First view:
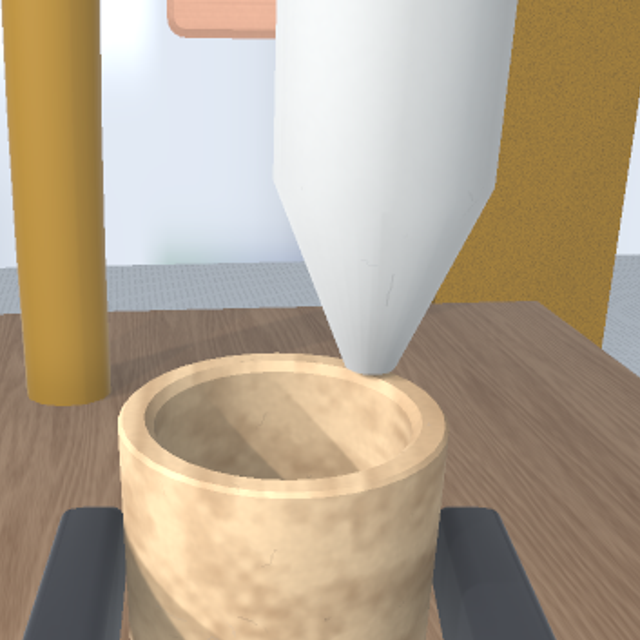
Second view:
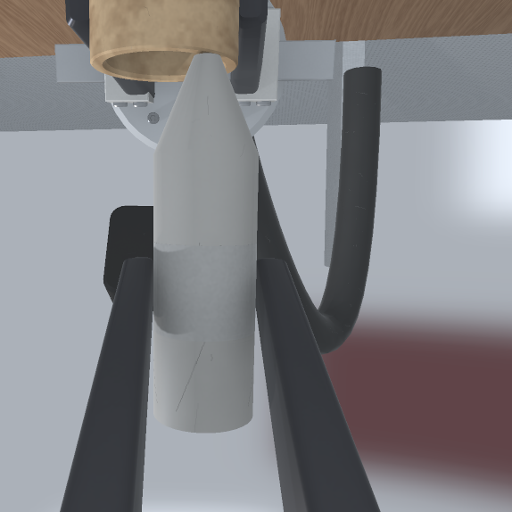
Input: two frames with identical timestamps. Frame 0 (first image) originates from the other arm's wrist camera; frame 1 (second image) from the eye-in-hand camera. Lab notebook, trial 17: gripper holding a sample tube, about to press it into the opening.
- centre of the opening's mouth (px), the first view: (282, 414)
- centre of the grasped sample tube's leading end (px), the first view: (370, 364)
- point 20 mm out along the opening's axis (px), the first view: (288, 199)
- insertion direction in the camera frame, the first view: [0.00, 0.85, 0.53]
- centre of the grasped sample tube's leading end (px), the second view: (207, 56)
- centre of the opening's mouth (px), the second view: (164, 67)
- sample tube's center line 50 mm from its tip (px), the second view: (204, 312)
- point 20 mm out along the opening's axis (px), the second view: (164, 162)
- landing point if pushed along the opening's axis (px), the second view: (207, 53)
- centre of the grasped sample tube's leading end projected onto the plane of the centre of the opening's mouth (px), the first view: (369, 370)

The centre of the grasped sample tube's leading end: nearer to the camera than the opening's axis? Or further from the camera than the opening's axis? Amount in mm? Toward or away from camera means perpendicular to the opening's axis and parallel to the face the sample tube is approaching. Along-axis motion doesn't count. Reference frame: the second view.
nearer, 11.2 mm
